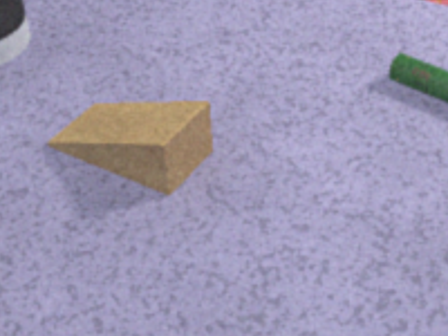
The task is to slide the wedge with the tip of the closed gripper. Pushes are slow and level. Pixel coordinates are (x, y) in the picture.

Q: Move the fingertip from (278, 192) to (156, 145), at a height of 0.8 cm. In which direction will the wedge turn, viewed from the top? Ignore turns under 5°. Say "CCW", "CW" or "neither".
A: neither
